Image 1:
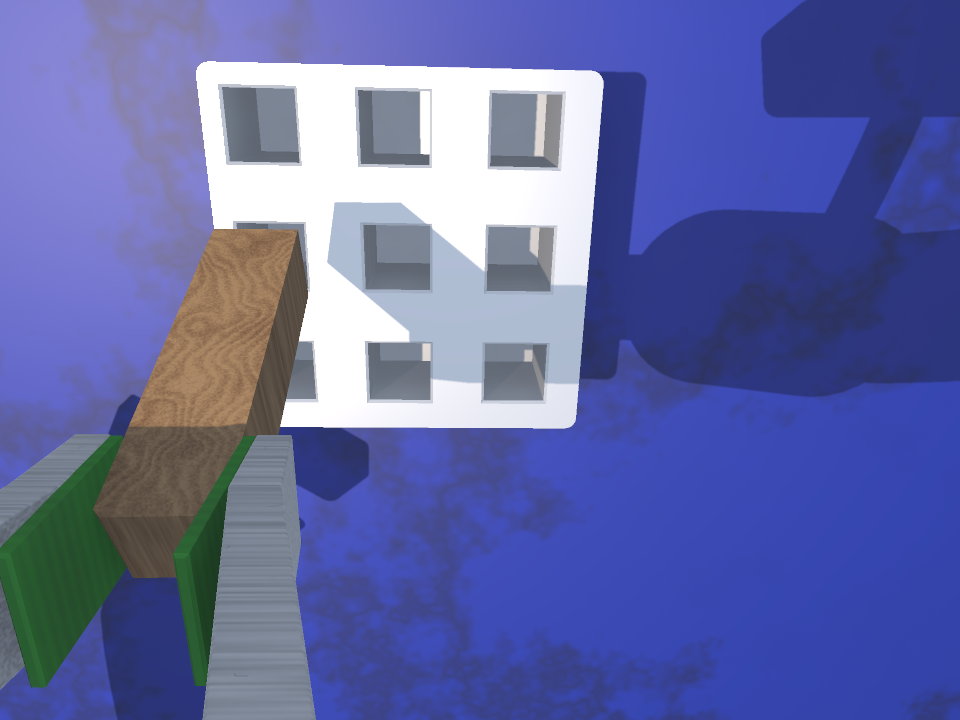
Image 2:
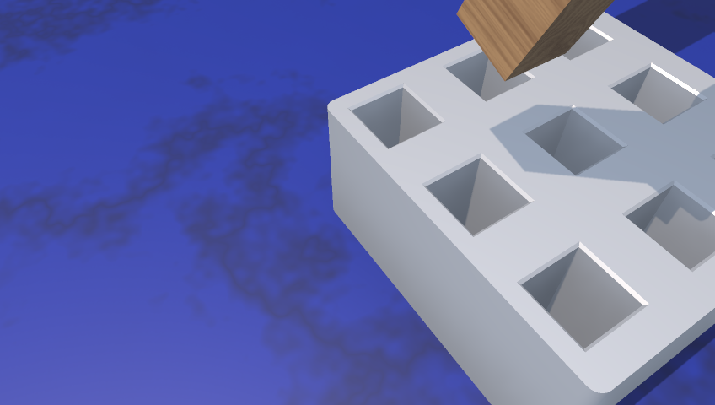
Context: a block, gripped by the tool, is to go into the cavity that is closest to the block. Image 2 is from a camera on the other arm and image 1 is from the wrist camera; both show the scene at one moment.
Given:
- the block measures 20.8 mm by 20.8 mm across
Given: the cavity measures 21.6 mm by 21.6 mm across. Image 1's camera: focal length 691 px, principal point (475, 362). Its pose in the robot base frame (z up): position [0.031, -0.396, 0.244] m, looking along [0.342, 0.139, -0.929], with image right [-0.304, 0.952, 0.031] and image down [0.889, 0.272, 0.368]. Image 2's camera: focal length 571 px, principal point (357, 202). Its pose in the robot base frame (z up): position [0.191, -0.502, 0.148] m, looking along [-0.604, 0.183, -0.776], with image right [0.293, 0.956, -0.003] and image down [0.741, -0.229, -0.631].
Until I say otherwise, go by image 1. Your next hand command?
Tilt the block's rear end 21 degrees toward the top of the picture, pivoting on its tip. Move the block 9.5 mm to the left and 9.0 mm toward the bottom of the picture. Then guide it straight in.

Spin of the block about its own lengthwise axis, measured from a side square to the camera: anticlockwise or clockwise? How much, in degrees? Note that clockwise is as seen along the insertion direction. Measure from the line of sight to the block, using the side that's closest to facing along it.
23 degrees anticlockwise
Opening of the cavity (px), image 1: (272, 257)
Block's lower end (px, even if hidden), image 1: (263, 261)
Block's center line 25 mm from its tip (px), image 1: (244, 322)
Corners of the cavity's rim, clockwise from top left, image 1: (235, 223), (303, 224), (307, 289), (242, 288)
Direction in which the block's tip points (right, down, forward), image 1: [-0.04, -0.68, 0.73]
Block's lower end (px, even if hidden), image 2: (510, 36)
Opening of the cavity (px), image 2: (477, 192)
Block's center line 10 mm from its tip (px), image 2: (529, 9)
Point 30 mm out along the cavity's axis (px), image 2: (496, 116)
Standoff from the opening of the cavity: 44.7 mm
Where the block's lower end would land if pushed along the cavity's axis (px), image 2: (480, 160)
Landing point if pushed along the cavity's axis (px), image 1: (299, 229)

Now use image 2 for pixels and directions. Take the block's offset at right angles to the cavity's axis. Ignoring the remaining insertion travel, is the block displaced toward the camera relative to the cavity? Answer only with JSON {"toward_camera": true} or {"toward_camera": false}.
{"toward_camera": false}
